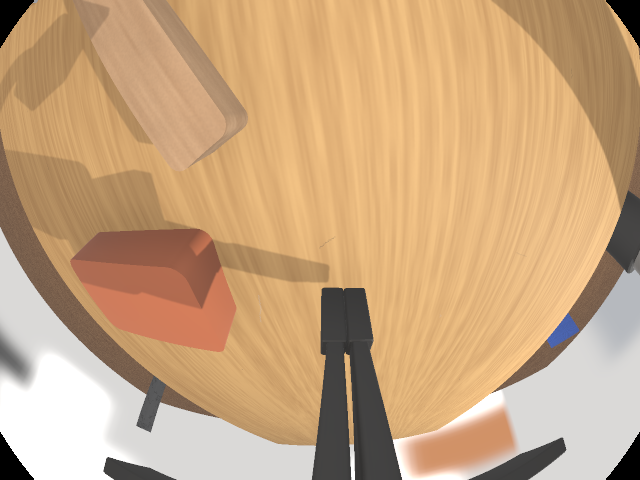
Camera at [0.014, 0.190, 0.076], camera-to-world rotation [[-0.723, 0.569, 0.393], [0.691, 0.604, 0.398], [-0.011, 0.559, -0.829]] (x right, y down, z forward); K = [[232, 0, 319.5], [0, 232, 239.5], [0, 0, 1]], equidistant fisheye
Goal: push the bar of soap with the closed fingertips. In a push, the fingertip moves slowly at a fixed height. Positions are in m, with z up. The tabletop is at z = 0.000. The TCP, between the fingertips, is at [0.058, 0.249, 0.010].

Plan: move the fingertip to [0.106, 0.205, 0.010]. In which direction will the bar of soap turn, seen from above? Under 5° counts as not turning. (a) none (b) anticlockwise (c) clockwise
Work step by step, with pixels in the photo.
The push goes from [342, 295] to [202, 292].
In the photo, it goes mostly left.
The center of mass is at [147, 290]. Projected to the push's height, it's at [149, 286].
The push's line passes through the center of mass.
Pushing left, through the center of mass, slides it with almost no turn.
Answer: a

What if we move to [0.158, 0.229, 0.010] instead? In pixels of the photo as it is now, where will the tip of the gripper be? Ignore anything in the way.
[202, 345]
